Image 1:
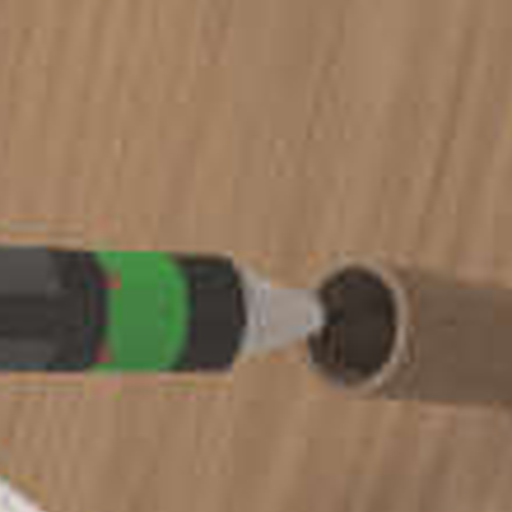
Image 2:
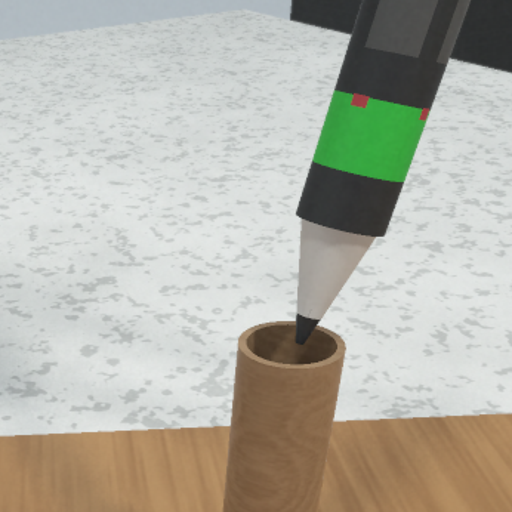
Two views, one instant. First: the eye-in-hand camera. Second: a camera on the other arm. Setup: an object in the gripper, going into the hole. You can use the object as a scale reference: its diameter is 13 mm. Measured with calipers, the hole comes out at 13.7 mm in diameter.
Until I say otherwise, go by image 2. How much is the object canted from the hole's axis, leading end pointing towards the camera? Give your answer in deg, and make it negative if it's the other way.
12
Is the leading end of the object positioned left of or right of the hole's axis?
Right
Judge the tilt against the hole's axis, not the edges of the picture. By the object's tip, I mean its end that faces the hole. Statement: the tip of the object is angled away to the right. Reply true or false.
false
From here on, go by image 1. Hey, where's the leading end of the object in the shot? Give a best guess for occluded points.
[345, 317]
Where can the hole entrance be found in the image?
[351, 325]
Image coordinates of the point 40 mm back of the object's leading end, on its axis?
[35, 309]
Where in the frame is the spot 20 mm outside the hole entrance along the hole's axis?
[238, 309]
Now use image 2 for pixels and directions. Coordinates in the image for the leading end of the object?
[299, 343]
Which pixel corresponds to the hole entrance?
[291, 343]
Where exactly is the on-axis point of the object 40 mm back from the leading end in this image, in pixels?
[397, 54]
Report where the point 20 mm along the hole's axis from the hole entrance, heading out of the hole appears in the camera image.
[308, 214]
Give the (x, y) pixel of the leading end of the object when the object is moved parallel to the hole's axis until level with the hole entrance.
[299, 345]
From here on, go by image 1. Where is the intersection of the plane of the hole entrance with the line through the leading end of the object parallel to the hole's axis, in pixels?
[346, 317]
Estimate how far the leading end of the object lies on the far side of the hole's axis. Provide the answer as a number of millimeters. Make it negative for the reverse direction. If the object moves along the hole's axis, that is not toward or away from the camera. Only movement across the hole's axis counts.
0.9
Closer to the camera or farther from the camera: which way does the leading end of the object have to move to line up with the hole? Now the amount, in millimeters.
Closer, 0.9 mm
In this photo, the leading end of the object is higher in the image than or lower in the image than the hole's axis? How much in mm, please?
Higher, 0.8 mm
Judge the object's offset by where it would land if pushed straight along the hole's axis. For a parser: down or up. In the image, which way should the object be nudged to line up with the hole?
down
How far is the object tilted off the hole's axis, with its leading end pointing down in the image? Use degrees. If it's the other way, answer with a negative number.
-5
